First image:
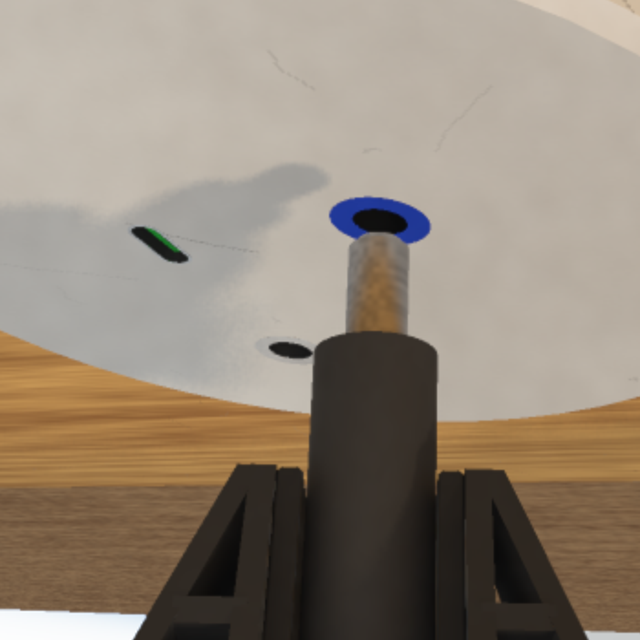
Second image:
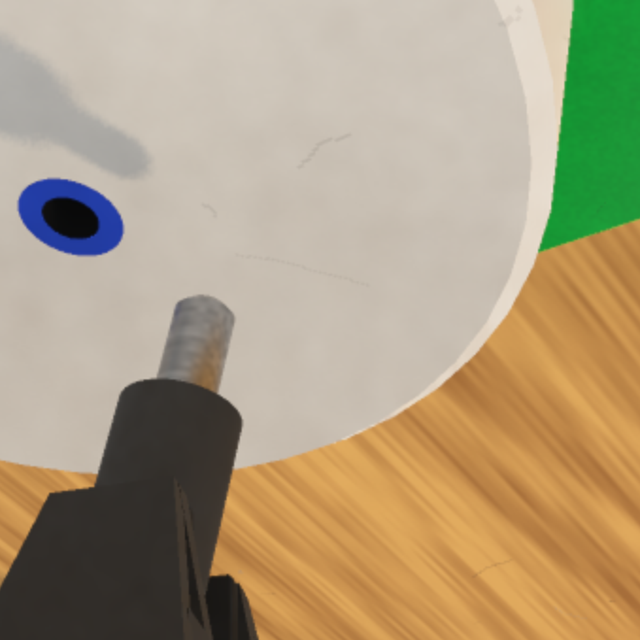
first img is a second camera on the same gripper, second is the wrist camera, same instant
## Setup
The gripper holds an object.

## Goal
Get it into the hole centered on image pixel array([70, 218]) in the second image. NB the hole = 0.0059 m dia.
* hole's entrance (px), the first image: (380, 221)
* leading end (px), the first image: (379, 241)
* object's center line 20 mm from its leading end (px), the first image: (372, 454)
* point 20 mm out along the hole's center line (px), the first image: (354, 401)
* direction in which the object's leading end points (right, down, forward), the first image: [0.02, -0.90, 0.43]
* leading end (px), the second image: (206, 307)
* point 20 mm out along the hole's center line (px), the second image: (5, 380)
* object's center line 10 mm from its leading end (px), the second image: (182, 402)
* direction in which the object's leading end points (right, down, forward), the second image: [0.21, -0.82, 0.54]
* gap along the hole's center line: 10.2 mm
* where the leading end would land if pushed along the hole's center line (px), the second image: (231, 225)
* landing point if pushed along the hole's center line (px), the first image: (393, 144)
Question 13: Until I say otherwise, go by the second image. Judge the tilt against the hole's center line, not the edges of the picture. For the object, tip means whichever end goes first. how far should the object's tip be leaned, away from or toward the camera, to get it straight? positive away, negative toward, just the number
+4.9°
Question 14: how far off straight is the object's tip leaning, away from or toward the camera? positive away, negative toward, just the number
-4.9°
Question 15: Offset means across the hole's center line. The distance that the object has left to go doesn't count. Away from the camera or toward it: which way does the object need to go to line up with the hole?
away
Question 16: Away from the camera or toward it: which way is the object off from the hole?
toward
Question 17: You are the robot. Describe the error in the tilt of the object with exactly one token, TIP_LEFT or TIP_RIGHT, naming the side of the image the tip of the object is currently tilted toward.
TIP_LEFT
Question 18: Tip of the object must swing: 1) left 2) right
2
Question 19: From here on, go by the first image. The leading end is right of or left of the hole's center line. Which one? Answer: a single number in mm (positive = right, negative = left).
+0.2
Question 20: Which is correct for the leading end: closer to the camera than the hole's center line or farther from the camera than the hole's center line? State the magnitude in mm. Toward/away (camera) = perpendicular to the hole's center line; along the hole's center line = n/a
16.2 mm closer
